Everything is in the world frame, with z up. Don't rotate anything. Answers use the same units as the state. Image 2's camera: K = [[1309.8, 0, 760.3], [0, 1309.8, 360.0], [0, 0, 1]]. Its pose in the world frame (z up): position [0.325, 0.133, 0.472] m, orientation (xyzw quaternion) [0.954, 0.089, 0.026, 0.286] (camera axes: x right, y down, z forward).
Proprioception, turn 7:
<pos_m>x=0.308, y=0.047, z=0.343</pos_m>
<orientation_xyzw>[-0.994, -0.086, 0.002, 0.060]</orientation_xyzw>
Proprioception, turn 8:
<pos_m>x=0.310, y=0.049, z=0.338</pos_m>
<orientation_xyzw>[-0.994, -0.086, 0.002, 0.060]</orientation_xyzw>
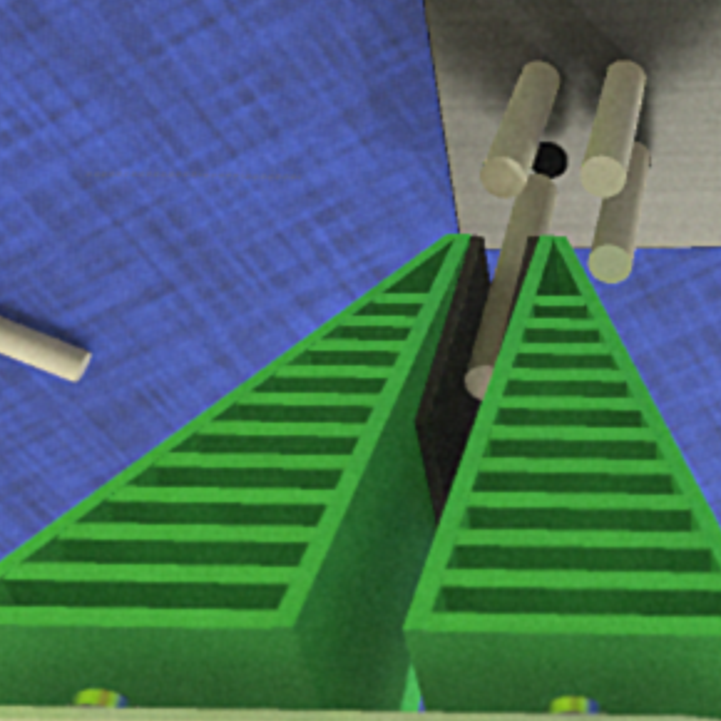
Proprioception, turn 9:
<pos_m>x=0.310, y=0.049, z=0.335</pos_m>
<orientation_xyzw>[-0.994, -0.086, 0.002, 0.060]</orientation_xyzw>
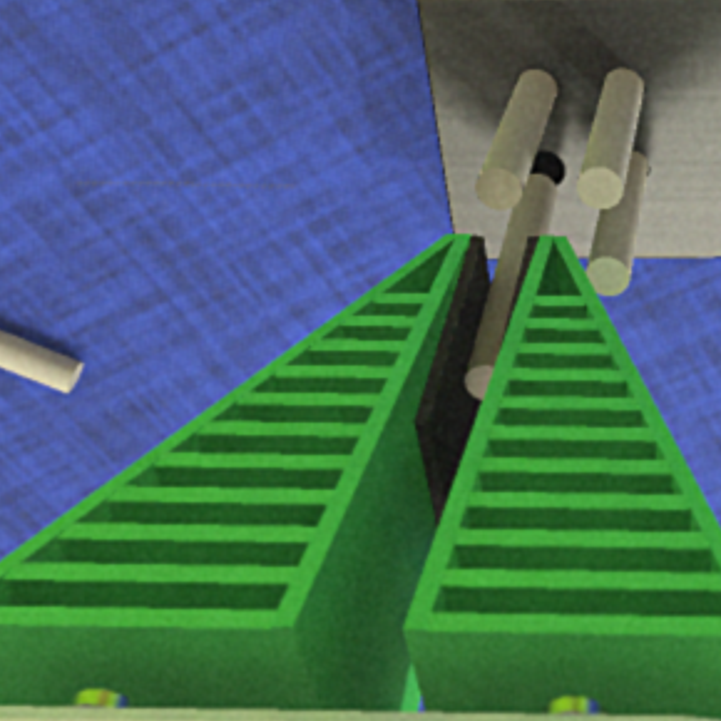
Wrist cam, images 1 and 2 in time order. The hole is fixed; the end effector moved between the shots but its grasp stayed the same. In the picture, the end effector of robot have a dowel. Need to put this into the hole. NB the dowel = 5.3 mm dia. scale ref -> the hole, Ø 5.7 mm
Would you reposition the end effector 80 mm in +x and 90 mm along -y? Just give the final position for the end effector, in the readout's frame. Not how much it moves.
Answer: x=0.390, y=-0.041, z=0.335
